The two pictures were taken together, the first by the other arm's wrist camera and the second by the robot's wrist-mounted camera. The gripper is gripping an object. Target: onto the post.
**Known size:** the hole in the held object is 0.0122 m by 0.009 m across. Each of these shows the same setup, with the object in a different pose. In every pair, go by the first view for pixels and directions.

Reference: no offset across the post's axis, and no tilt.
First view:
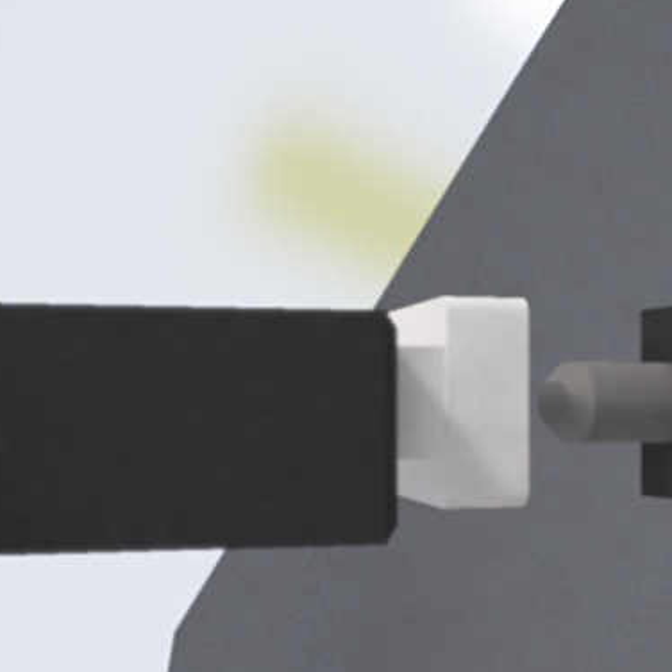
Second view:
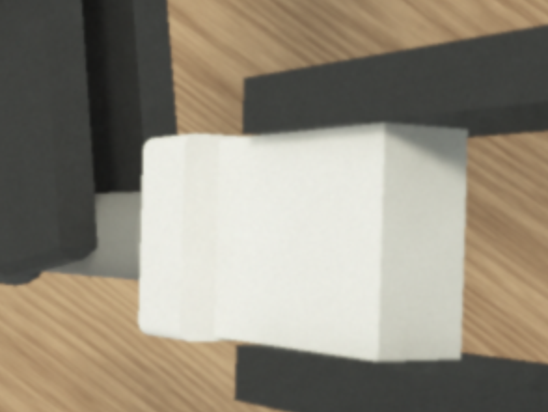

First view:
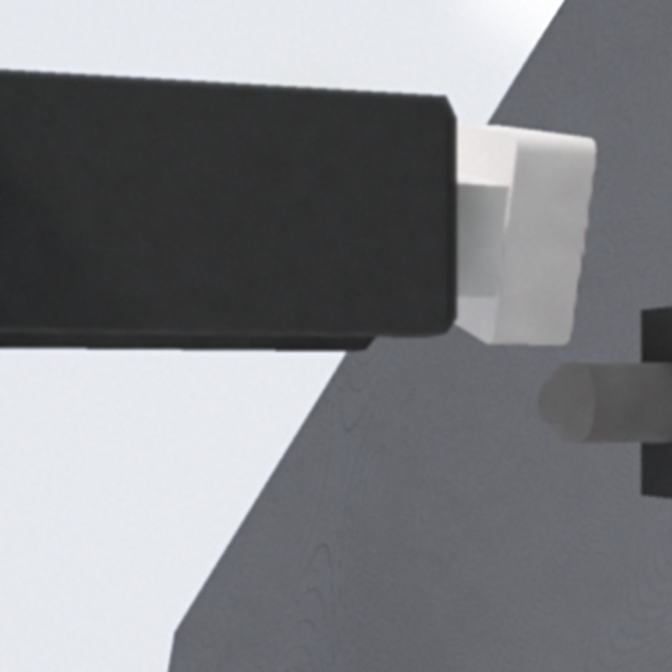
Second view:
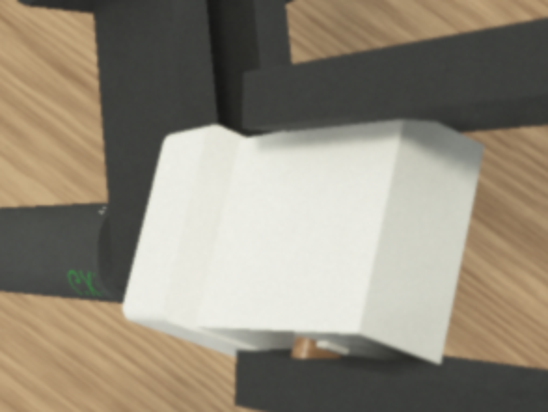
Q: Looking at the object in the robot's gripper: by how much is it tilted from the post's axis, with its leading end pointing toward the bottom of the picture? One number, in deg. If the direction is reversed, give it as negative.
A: 0

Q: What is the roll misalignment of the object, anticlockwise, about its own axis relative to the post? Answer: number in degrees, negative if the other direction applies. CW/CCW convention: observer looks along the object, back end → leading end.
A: -17

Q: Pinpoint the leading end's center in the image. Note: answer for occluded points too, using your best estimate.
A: (534, 229)

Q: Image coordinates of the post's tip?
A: (552, 402)

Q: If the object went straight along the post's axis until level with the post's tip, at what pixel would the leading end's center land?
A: (555, 230)

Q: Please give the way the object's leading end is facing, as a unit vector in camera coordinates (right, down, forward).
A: [0.97, 0.00, 0.26]

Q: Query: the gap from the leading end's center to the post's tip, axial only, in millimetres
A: 2.3 mm

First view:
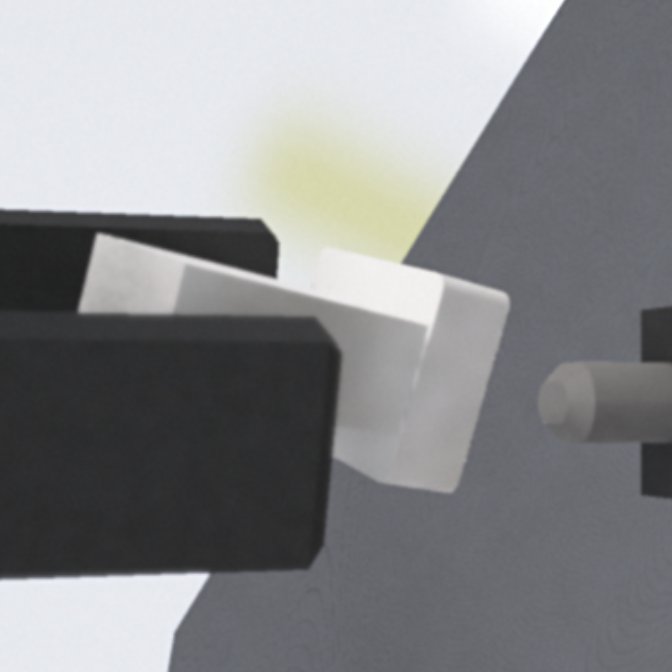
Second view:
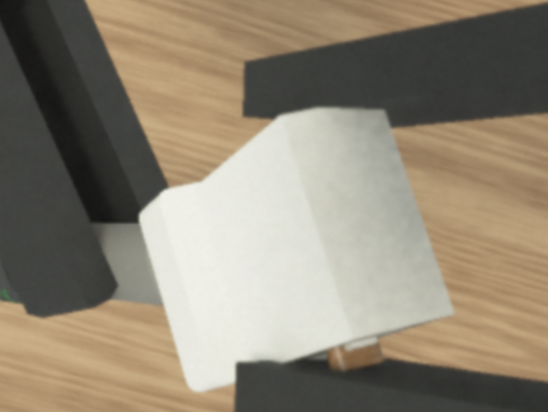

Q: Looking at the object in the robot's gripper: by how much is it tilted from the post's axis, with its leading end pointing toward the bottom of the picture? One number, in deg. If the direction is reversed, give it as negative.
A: 10

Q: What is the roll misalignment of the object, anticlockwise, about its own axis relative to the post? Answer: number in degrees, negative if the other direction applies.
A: -12

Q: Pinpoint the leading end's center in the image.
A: (417, 371)

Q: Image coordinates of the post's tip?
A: (552, 402)

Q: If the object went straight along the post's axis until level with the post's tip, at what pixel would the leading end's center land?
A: (551, 372)

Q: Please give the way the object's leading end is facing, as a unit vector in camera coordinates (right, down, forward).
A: [0.83, 0.16, 0.53]

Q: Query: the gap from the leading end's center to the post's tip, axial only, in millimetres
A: 14.6 mm

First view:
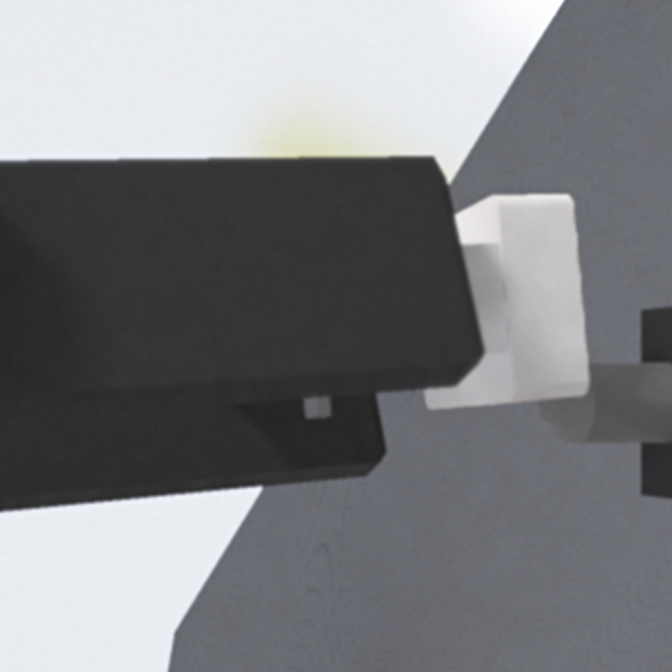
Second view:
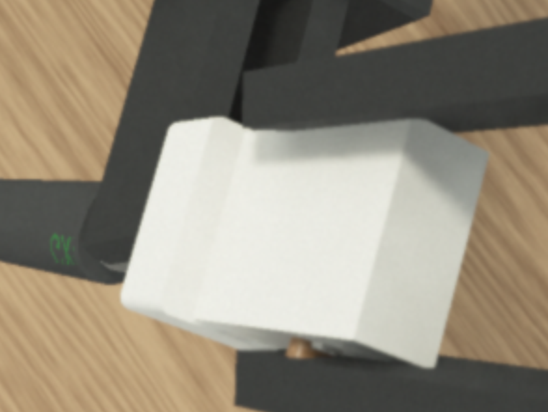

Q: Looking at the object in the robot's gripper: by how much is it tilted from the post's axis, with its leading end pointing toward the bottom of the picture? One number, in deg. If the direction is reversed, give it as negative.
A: -4

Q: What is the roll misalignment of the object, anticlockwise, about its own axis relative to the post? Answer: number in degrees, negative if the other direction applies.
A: 2

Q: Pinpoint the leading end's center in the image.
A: (529, 307)

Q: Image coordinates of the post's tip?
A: (552, 402)

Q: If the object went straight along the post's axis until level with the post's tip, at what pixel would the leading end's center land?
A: (545, 308)

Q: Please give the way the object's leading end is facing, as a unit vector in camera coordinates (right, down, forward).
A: [0.96, -0.07, 0.29]

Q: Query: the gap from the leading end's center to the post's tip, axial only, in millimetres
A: 1.8 mm

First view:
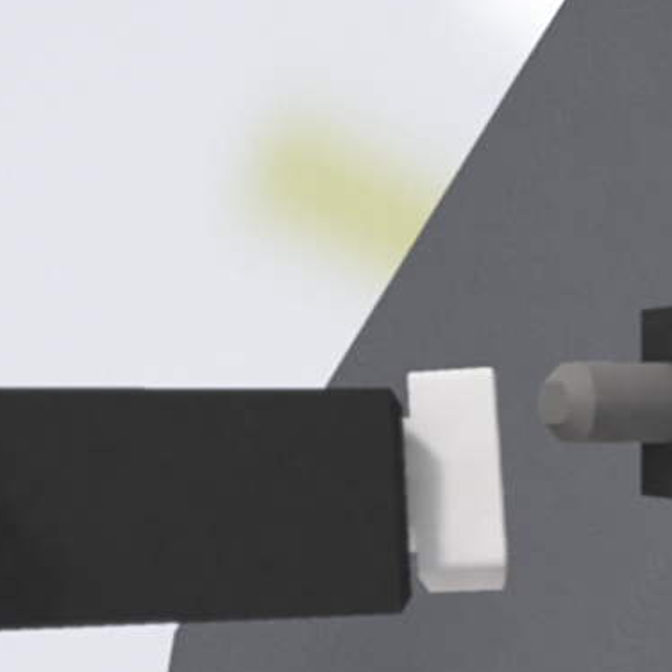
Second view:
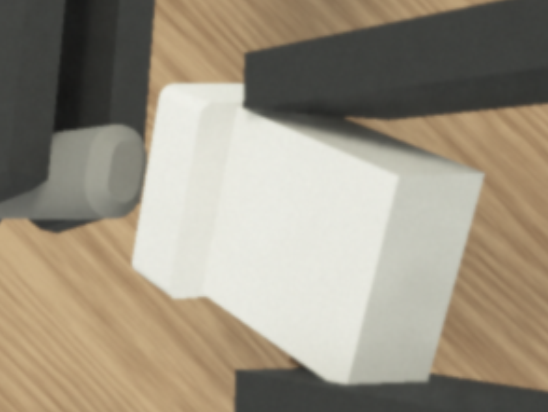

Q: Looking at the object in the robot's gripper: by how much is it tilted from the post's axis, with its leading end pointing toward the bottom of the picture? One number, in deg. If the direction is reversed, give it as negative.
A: -3

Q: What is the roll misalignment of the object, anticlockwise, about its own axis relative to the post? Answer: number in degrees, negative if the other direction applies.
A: 14

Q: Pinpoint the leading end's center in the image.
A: (500, 485)

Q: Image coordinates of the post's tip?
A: (552, 402)

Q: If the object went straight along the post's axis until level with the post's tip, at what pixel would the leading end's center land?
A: (555, 484)

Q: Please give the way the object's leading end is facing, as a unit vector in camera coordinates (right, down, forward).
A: [0.99, -0.06, -0.13]

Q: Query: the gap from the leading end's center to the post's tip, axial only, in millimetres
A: 6.2 mm

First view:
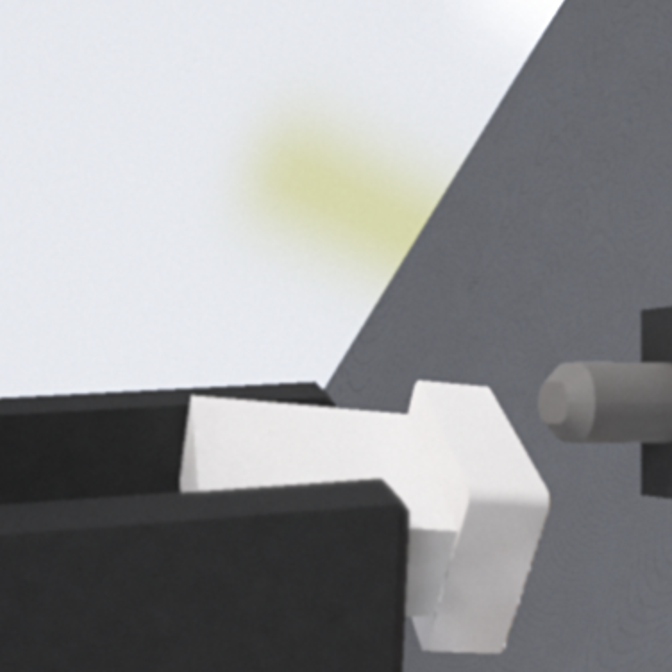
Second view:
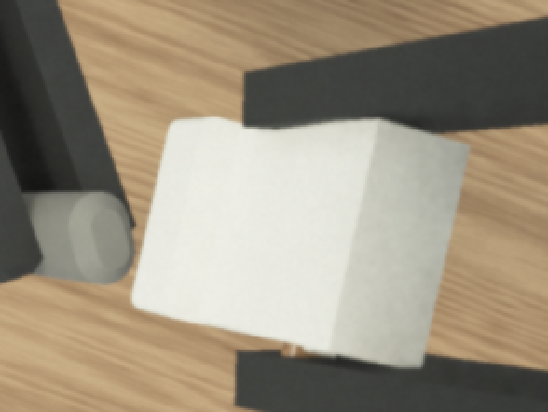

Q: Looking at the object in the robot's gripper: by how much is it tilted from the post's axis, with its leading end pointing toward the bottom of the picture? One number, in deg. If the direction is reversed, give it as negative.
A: 5

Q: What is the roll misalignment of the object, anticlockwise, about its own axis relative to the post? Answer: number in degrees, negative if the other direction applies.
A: -29

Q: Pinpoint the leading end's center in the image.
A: (494, 514)

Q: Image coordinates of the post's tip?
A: (552, 402)

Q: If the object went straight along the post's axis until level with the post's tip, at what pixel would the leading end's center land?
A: (543, 513)

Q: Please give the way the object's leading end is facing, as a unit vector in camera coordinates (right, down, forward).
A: [0.97, 0.09, 0.21]

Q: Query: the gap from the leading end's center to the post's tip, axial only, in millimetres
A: 5.5 mm
